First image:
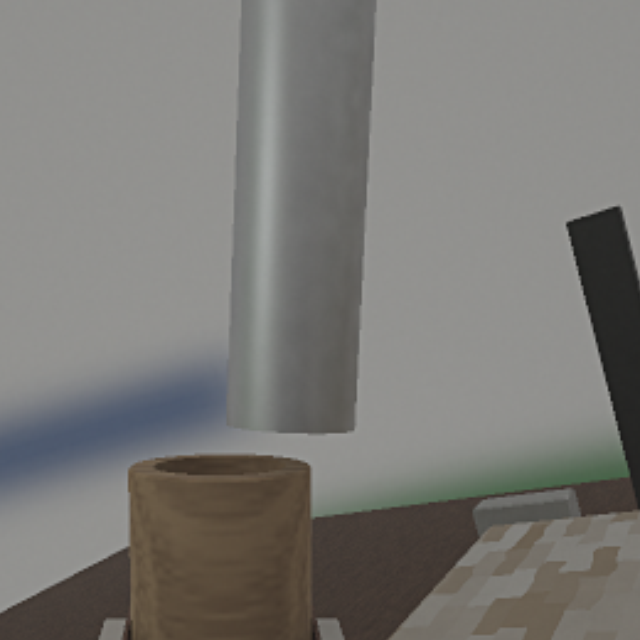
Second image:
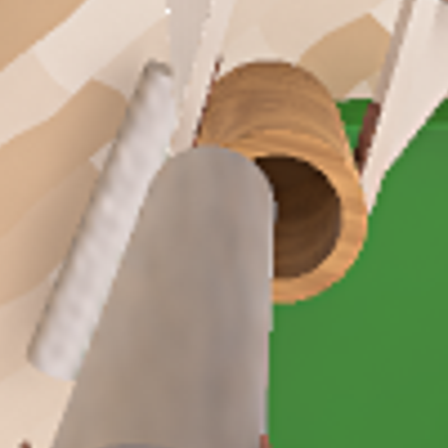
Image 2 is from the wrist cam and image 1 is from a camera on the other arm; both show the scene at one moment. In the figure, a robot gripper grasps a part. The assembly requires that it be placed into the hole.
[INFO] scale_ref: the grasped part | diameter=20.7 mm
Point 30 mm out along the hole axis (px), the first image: (217, 278)
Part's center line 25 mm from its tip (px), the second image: (199, 257)
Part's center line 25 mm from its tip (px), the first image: (296, 269)

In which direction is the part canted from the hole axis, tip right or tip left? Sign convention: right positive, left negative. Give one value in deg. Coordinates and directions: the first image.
-3

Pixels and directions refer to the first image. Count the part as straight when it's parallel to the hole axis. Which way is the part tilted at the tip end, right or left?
Left
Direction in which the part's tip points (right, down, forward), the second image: [0.08, -0.19, 0.98]
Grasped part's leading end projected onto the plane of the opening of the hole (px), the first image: (290, 464)
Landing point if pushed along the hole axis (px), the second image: (210, 198)
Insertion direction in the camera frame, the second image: [0.04, -0.21, 0.98]
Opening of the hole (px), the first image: (219, 465)
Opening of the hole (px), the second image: (276, 218)
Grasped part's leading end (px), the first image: (290, 426)
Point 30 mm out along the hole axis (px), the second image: (283, 281)
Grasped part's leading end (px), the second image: (209, 209)

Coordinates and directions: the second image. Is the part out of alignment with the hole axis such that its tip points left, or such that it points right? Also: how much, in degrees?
2° right
